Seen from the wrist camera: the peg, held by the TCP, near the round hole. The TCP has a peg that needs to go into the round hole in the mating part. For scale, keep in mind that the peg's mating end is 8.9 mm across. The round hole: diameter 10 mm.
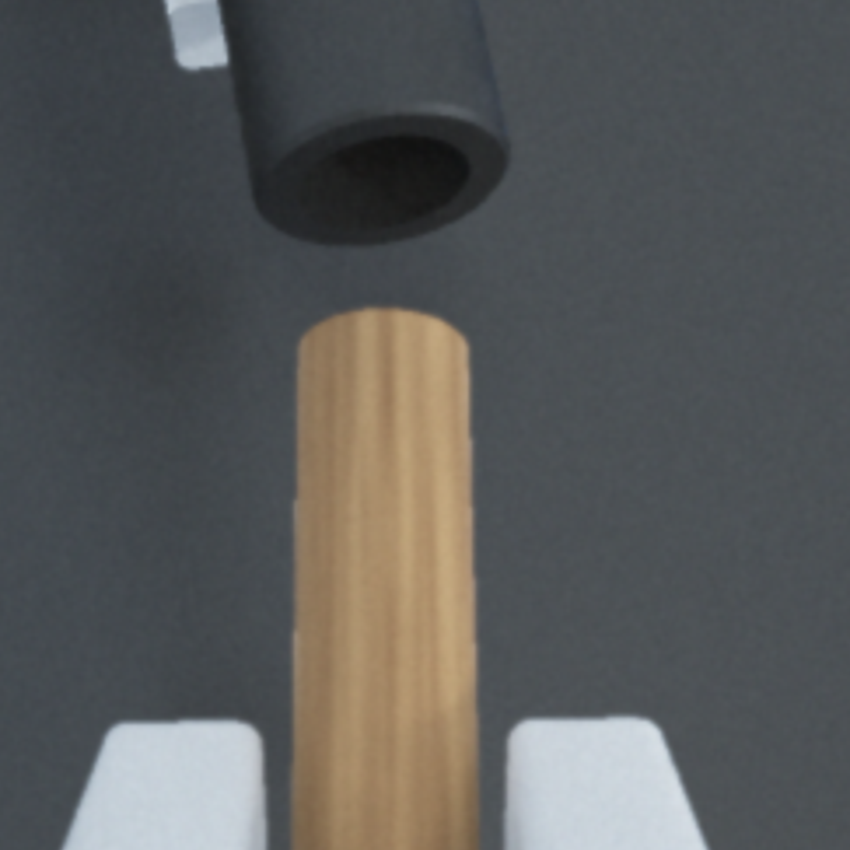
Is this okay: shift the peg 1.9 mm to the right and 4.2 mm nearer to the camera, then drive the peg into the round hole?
Not yet. That move goes the wrong way. Tilt the peg's rear end 9 degrees to the right and 7 degrees further from the camera, pivoting on its tip. Shift the peg 1.9 mm to the right and 4.2 mm further from the camera. Then guide it straight in.
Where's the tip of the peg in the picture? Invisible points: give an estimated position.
[383, 354]
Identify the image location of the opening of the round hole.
[383, 184]
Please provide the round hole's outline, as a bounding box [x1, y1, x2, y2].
[297, 135, 469, 229]
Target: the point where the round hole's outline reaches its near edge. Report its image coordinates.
[375, 138]
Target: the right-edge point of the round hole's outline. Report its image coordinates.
[469, 167]
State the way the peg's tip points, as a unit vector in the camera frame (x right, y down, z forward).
[-0.02, -0.94, 0.33]
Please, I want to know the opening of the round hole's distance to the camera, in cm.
9.8 cm
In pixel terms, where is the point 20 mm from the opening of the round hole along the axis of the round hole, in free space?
[450, 512]
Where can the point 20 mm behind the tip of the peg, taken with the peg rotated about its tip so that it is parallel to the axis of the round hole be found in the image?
[454, 718]
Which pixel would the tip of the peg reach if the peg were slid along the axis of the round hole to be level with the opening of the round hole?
[343, 152]
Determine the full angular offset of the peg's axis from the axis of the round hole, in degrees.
12 degrees
